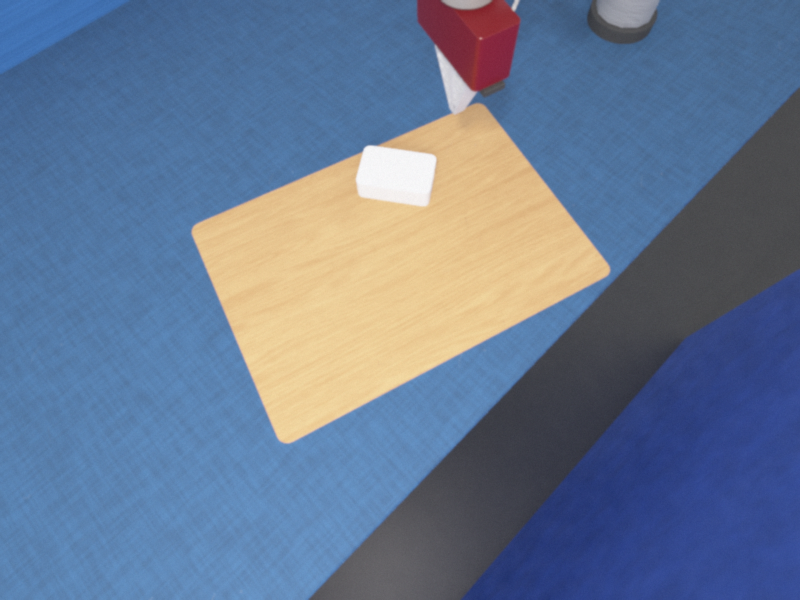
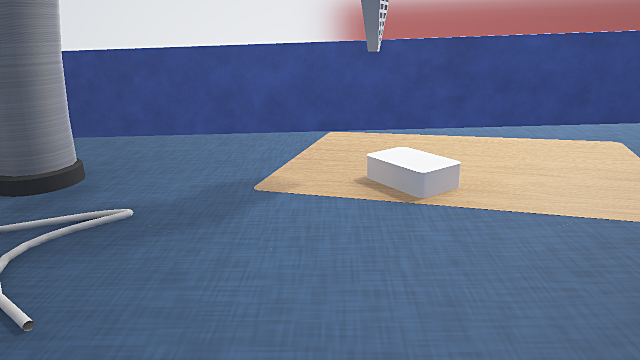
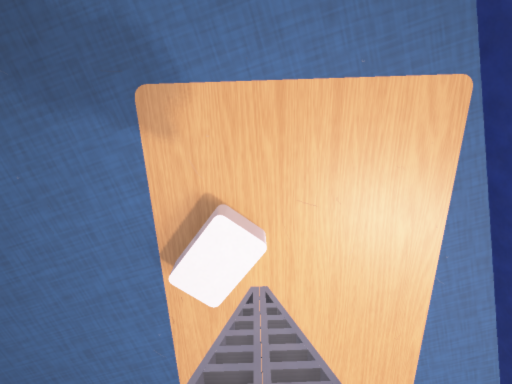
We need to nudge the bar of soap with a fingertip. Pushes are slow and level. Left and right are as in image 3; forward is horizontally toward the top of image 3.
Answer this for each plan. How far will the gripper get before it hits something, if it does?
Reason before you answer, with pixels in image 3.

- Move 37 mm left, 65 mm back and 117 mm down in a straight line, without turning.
Path of the gripper's tip: (259, 294) to (217, 271)
Height above the table: 130 mm to 14 mm
After 125 mm, a finger hits the bar of soap at (217, 277).
Answer: About 125 mm
